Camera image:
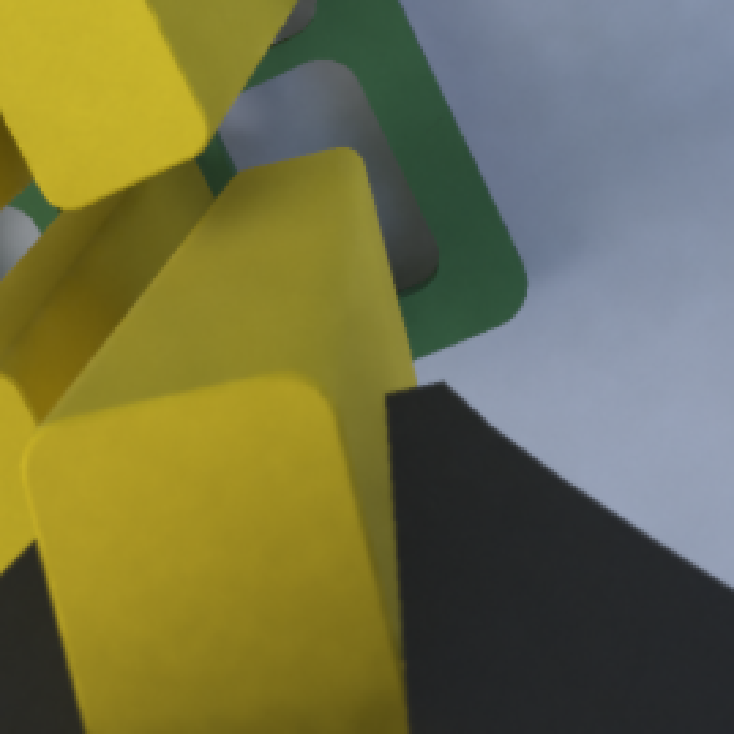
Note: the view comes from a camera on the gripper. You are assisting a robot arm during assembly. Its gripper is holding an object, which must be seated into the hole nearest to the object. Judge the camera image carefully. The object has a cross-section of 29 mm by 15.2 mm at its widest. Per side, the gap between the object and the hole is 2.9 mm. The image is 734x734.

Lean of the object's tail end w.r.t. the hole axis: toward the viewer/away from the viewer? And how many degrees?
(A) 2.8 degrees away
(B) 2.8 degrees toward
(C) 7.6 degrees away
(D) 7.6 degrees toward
D
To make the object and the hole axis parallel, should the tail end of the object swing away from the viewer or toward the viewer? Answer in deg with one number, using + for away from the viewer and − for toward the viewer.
7.6
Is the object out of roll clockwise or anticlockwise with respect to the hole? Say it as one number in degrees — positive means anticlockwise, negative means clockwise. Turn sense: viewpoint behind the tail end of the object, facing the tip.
-11.4
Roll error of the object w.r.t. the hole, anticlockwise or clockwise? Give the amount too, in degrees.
11.4 degrees clockwise
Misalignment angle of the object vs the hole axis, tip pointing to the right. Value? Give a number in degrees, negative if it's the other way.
0.0
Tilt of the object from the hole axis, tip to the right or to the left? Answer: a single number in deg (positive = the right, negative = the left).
0.0
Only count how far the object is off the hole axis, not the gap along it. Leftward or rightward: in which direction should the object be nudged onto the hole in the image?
Leftward
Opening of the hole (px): [327, 194]
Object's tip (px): [323, 285]
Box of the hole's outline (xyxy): [214, 62, 439, 321]
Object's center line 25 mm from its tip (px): [311, 344]
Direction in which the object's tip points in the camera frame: [0.10, -0.06, 0.99]
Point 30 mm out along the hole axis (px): [309, 267]
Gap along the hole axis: 34.1 mm
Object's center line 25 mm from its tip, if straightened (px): [304, 378]
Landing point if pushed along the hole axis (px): [341, 198]
